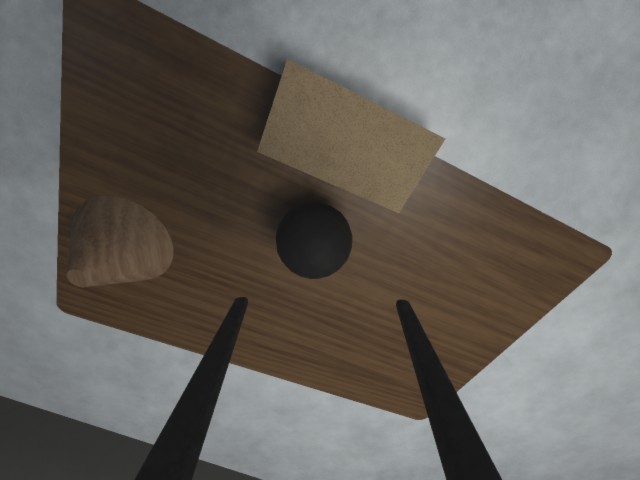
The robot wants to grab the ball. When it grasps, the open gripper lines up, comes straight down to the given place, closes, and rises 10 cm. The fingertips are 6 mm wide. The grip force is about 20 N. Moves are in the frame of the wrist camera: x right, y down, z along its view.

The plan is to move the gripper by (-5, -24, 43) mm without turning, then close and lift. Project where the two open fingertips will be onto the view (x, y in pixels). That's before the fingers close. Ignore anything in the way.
(257, 252) and (372, 254)

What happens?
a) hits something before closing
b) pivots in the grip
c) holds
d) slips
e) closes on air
d

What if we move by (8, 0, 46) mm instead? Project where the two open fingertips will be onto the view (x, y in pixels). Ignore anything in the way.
(276, 286) and (390, 288)

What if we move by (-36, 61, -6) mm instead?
(173, 424) and (327, 427)
